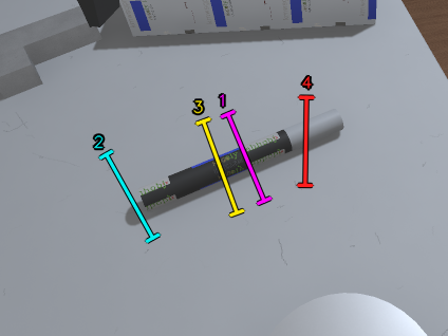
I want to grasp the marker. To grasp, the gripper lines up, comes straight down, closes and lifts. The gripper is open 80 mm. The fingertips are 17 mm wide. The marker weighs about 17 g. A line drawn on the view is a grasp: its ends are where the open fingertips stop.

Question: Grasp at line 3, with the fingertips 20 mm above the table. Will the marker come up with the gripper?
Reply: No
